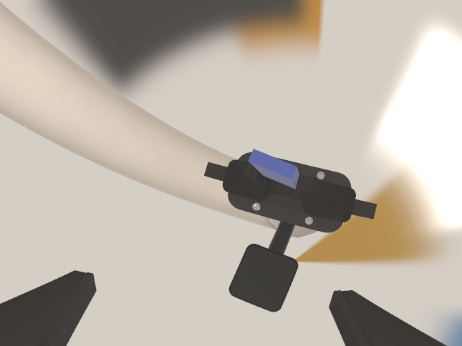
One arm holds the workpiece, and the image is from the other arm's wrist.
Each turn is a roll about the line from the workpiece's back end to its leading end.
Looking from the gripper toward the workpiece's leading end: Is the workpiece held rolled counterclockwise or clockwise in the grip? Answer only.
counterclockwise
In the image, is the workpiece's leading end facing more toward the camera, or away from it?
toward
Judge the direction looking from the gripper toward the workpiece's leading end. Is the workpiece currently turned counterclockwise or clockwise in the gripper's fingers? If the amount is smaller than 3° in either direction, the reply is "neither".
counterclockwise
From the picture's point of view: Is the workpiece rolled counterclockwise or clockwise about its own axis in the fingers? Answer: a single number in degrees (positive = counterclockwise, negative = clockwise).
-8.4
